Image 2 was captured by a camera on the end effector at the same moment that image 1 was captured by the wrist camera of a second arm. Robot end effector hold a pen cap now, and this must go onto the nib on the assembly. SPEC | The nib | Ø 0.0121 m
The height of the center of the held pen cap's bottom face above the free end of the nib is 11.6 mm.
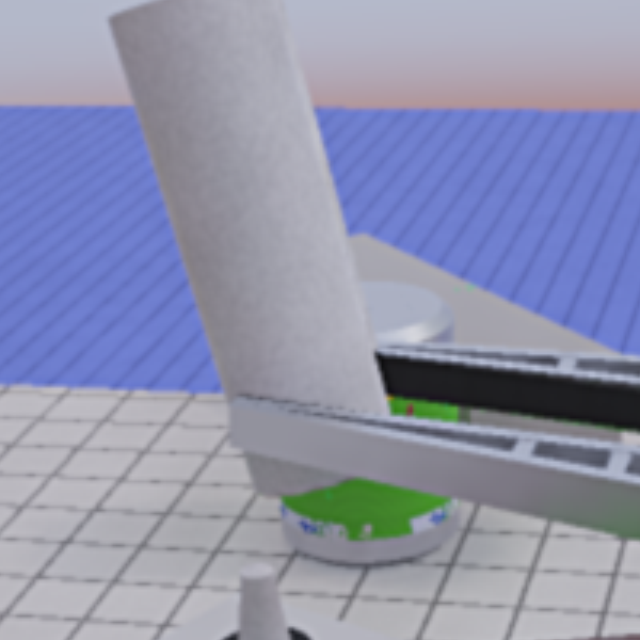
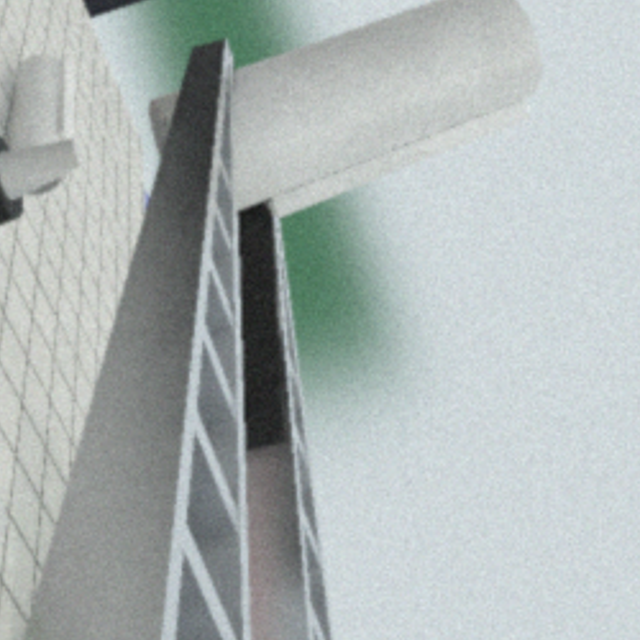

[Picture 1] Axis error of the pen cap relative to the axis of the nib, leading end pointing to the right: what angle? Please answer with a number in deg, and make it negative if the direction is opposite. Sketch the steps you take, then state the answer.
Leading end at (327, 472)
30 mm back along its center line: (240, 176)
If it were straight, that would be at (306, 174)
The difference has a component of 65.4 px to the left
At about 10.43 px/mm, that's 65.4 / 10.43 = 6.3 mm
Its tail end leans asin(6.3 / 30) = 12° that way, so its leading end points to the right
Final answer: +12
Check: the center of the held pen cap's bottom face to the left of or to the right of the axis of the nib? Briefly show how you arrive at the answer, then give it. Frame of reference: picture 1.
Leading end at (327, 472), nib at (257, 570)
Gap along the axis ≈ 11.6 mm
Pushed straight on, it lands at (334, 573)
Its miss has a component of 77.3 px to the right
Scale that way ≈ 9.28 px/mm
Offset = 77.3 / 9.28 = 8.3 mm
Final answer: Right
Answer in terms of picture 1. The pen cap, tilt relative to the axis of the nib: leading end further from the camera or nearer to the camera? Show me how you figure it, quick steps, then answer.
If it were straight, the pen cap would be seen about 67° from end-on
It's seen about 79° from end-on
Its tail end leans 79 - 67 = 12° further from the camera, so its leading end points nearer to the camera
Final answer: Nearer
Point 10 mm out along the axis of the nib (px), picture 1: (248, 484)
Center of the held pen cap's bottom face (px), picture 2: (170, 163)
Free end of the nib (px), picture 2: (78, 152)
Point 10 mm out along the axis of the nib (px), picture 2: (154, 126)
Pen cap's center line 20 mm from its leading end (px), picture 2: (323, 107)
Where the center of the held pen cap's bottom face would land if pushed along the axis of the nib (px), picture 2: (76, 195)
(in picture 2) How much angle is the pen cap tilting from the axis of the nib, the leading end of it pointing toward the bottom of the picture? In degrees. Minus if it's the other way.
+1
